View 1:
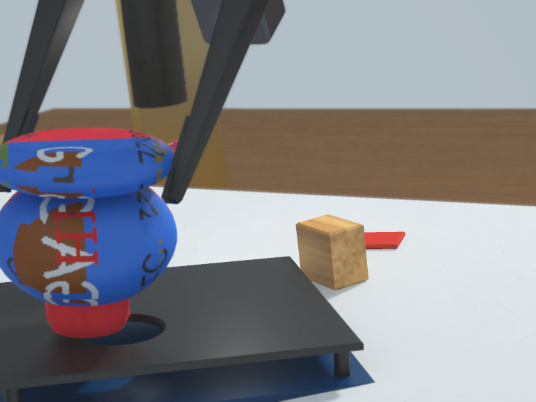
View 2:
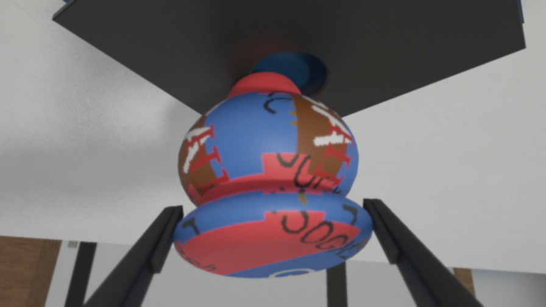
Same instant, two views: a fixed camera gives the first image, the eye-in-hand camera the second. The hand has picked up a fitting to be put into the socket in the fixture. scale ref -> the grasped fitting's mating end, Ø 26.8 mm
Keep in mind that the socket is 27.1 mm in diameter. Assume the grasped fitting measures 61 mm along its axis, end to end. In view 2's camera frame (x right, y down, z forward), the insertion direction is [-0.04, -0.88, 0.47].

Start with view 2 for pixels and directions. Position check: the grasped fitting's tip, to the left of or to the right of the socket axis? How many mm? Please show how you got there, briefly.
Tip at [263, 93], socket at [289, 80]
Gap along the axis ≈ 2.0 mm
Pushed straight in, it lands at [263, 89]
Its miss has a component of 25.8 px to the left
Scale that way ≈ 2.78 px/mm
Offset = 25.8 / 2.78 = 9.3 mm
Final answer: 9.3 mm left
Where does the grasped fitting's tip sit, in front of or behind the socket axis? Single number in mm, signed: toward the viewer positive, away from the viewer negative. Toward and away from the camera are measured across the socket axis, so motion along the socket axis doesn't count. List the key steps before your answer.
View 2: tip at [263, 93], socket at [289, 80]
View 1: tip at [88, 325], socket at [121, 328]
Let g be the gap along the axis, d the offset away from view 2's camera, and s the offset to the right in view 2
s ≈ -9.3 mm
In view 2 it looks 4.2 mm out along the axis: 0.78 g + 0.63 d + 0.03 s = 4.2
In view 1 it looks 2.0 mm out along the axis: 0.94 g - 0.3 d - 0.17 s = 2.0
Solving: g = 1.9 mm, d = 4.7 mm
Final answer: -4.7
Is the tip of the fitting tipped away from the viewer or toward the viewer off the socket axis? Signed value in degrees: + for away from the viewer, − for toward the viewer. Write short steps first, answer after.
If it were straight, the fitting would be seen about 53° from end-on
It's seen about 52° from end-on
Its rear end leans 53 - 52 = 1° toward the viewer, so its tip points away from the viewer
Final answer: 1
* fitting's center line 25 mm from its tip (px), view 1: [86, 250]
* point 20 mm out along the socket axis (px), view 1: [117, 269]
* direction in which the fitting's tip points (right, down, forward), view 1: [-0.01, 0.97, 0.24]
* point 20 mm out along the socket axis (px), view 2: [292, 127]
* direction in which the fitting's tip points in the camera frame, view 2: [-0.07, -0.87, 0.48]
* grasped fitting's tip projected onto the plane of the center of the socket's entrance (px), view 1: [89, 330]
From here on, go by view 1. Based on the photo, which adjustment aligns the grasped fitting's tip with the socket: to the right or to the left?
right
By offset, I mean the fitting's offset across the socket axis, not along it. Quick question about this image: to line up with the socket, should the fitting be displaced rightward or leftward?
It should be displaced rightward.
